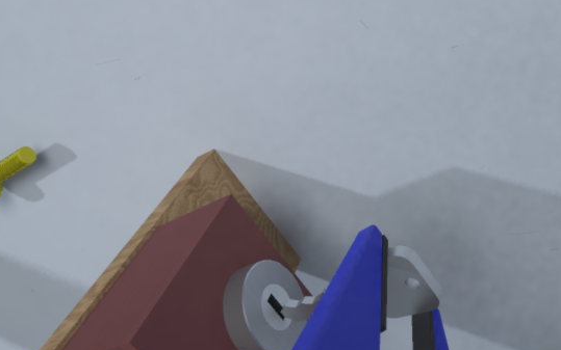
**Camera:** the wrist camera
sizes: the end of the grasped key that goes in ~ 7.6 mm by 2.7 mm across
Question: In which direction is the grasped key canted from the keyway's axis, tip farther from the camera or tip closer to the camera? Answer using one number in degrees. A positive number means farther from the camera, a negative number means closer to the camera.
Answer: 5.9
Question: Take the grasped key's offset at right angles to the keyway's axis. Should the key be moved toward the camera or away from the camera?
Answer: toward the camera
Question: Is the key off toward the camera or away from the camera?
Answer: away from the camera
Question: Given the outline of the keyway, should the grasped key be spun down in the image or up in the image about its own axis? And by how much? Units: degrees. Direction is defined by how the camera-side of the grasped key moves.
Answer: 0.0 degrees
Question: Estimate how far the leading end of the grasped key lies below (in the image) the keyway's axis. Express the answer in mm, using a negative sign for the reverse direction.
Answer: 1.8
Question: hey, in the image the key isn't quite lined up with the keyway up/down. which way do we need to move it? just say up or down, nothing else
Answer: up
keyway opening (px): (277, 306)
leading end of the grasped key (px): (284, 311)
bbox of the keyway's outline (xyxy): [266, 292, 287, 320]
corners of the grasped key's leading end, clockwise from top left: (284, 304), (289, 310), (285, 317), (280, 311)
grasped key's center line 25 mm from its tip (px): (349, 294)
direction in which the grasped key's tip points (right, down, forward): [-0.77, 0.34, 0.54]
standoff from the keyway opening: 1.2 mm
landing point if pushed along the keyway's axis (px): (281, 312)
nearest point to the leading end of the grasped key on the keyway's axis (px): (280, 305)
